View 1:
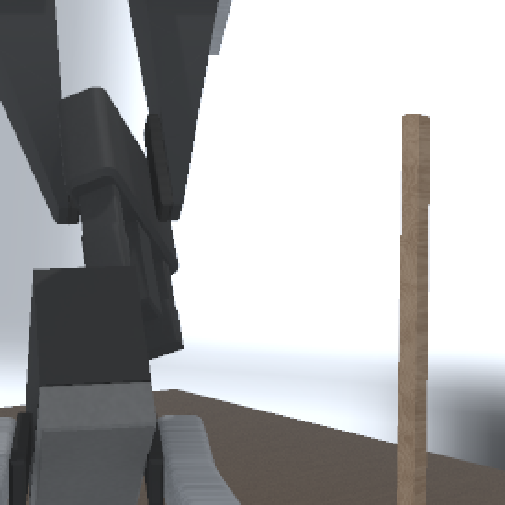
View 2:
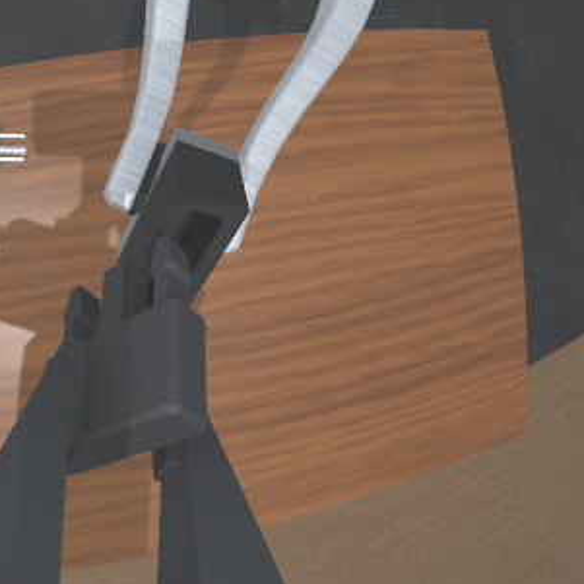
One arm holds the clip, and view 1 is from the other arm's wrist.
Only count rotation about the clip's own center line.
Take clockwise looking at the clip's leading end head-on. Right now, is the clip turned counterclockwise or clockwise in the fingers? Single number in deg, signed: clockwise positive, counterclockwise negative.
-28
